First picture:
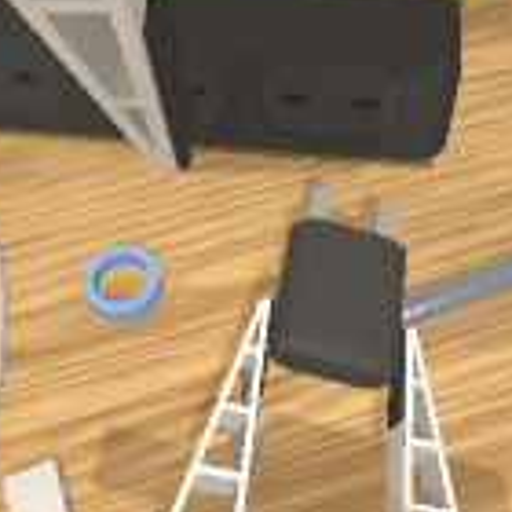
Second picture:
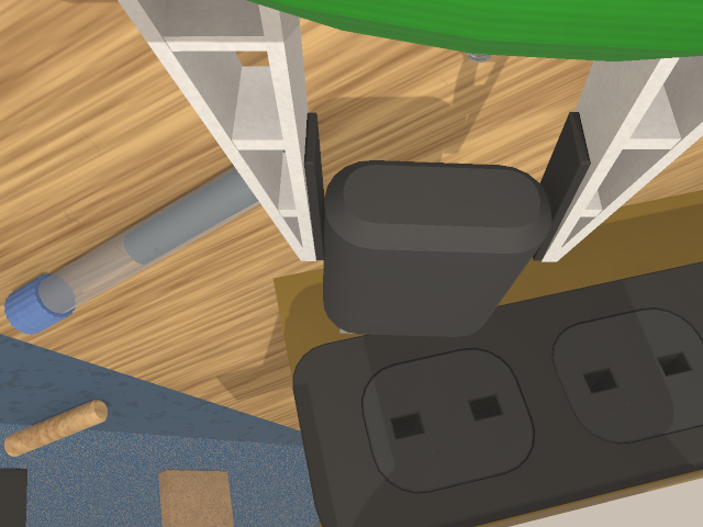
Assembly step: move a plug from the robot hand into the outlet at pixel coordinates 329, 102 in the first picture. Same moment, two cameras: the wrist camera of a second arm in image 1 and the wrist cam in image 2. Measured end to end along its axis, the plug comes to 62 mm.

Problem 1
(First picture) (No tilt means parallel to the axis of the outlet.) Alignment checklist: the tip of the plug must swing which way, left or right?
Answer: left
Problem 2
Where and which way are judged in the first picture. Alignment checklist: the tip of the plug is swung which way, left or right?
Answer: right
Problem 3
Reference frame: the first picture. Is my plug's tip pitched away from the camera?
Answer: Yes.
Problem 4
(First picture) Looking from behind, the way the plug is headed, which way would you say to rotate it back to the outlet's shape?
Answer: Counterclockwise.
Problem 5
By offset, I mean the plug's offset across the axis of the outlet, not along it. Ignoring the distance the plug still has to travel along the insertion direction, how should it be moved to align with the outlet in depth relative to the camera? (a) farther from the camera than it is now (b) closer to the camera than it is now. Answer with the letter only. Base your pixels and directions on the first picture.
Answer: b
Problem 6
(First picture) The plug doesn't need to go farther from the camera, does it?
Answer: No, it doesn't.
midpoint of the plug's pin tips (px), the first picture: (354, 199)
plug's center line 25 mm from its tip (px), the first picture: (345, 262)
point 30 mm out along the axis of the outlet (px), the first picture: (321, 177)
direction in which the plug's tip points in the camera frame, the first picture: [0.15, -0.75, 0.64]
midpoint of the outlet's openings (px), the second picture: (446, 416)
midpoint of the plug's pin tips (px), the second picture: (397, 327)
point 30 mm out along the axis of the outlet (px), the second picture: (462, 379)
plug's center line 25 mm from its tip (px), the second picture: (410, 288)
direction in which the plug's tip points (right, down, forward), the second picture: [-0.04, 0.42, 0.91]
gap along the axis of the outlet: 24.2 mm
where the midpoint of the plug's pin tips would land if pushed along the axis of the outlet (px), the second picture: (392, 362)
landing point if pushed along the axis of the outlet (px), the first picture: (359, 140)
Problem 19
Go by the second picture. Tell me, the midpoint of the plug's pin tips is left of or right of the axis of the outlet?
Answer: left
